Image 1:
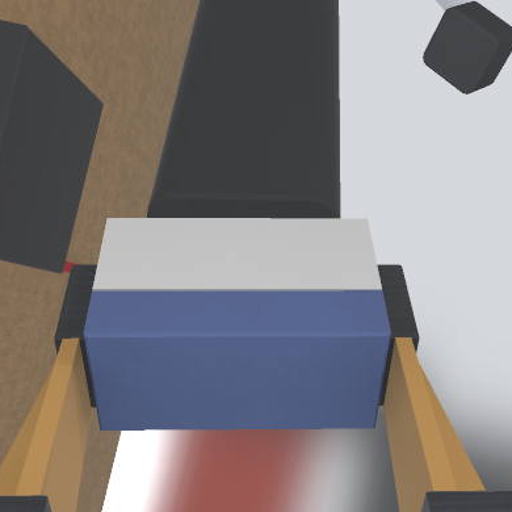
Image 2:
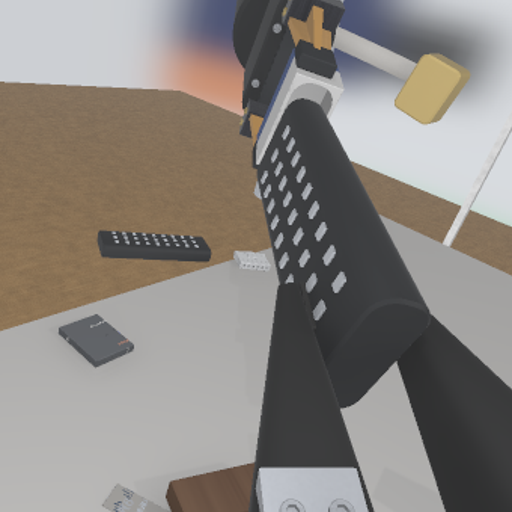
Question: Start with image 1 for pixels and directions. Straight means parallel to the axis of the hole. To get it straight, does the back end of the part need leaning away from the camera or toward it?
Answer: Away from the camera
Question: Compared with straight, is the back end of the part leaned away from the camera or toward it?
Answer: Toward the camera
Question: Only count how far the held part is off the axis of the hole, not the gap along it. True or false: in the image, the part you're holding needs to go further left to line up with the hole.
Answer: True
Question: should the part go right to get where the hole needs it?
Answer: no
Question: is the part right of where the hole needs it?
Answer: yes
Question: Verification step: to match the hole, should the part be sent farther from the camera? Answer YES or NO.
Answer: NO
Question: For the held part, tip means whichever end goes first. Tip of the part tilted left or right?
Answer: Left
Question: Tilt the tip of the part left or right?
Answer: Right
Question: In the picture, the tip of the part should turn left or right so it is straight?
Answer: right
